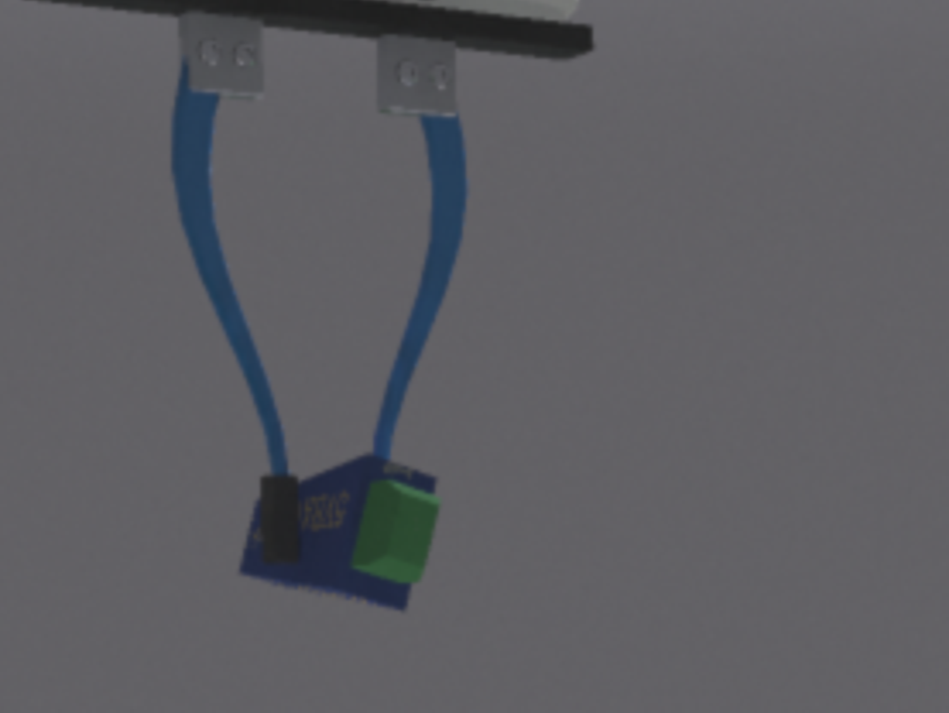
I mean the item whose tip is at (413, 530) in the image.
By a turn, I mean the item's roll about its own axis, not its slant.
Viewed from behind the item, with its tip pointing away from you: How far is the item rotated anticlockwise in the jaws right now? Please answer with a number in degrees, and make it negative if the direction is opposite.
16
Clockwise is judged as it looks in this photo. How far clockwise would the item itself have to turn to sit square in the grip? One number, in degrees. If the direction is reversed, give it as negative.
-16
